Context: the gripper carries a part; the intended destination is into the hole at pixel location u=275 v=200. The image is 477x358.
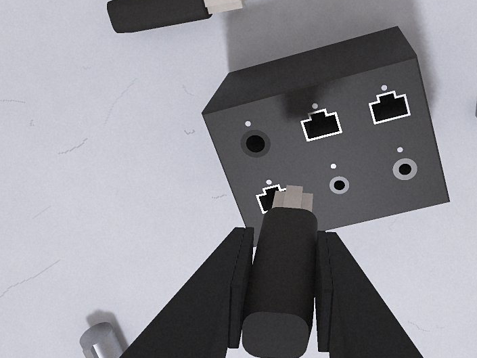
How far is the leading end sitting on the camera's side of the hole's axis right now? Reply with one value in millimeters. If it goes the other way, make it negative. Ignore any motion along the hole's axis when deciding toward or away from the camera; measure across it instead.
+19.8

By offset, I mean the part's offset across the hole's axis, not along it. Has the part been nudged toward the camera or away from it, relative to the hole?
Toward it

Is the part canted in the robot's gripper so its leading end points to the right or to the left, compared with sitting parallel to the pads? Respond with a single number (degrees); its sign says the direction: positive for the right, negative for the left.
+3

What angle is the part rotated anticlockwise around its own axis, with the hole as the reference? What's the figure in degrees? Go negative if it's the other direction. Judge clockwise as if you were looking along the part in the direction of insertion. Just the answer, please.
-20

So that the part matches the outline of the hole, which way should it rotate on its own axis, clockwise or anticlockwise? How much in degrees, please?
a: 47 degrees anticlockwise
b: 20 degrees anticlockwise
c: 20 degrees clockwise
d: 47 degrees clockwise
b

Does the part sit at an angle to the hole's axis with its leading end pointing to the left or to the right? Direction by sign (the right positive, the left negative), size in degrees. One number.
0

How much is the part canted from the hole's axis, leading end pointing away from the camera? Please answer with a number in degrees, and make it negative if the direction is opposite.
+1

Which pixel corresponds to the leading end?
[293, 201]

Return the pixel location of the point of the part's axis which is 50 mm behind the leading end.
[277, 316]

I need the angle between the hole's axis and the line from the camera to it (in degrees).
31 degrees

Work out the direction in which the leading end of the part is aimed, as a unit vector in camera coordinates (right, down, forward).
[0.03, -0.33, 0.94]

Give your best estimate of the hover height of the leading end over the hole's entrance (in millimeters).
31.9 mm

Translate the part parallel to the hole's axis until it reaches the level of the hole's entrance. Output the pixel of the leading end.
[299, 156]

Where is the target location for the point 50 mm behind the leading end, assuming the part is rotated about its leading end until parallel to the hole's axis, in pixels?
[278, 318]

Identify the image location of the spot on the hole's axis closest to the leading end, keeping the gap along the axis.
[265, 251]
